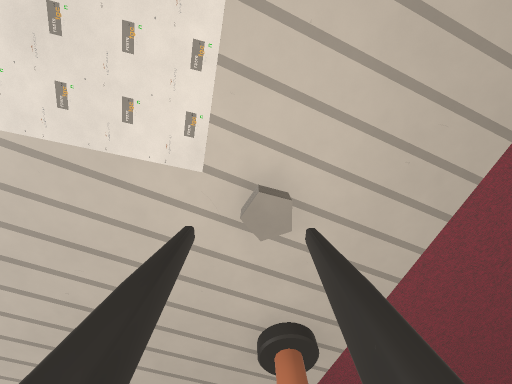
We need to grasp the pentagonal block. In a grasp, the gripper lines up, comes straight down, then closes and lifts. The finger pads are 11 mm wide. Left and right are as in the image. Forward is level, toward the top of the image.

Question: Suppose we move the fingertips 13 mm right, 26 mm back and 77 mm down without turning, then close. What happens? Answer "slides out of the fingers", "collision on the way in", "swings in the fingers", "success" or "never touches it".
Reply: success

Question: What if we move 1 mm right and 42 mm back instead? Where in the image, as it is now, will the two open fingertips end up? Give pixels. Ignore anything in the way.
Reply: (202, 283) and (302, 284)

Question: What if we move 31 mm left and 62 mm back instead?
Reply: (162, 304) and (258, 305)

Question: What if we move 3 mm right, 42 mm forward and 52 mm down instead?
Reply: (211, 155) and (297, 157)

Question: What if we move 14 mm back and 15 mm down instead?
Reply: (202, 238) and (298, 239)

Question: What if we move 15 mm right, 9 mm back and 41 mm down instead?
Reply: (226, 217) and (309, 218)

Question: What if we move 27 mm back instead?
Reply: (198, 267) and (302, 268)

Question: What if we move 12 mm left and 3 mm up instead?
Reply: (174, 235) and (288, 237)

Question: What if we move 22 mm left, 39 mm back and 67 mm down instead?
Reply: (195, 231) and (265, 232)
